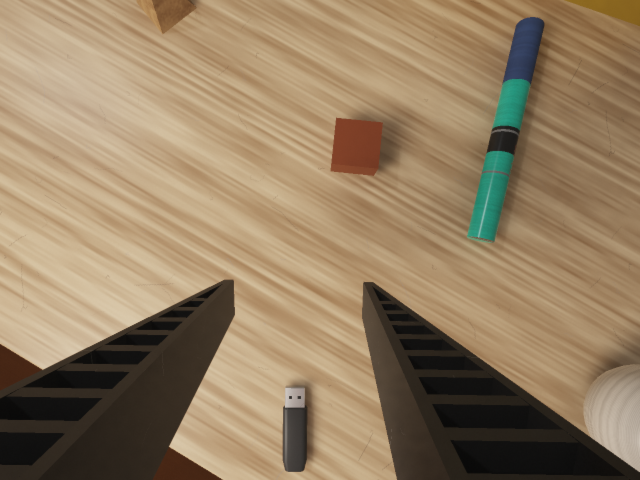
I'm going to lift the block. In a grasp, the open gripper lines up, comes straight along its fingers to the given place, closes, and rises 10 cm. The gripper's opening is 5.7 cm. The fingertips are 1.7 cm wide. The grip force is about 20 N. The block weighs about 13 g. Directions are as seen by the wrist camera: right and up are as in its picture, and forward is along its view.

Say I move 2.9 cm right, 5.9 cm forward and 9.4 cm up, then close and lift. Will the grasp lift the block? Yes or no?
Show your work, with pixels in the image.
Open fingertips: (305, 128) and (399, 129)
Their height above the table: 1.4 cm
Way in: clear.
The fingers overlap it by 0.7 cm from their tips.
Width at the pads: 2.8 cm
Once gripped, the pads press on it head-on.
Weight: about 13 g
Center of mass: (355, 147)
The pads can hold that.
Answer: Yes

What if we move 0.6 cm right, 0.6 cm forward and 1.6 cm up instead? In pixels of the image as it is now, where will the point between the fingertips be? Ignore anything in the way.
(312, 261)

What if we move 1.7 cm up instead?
(298, 261)

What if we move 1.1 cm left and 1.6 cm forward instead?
(277, 293)
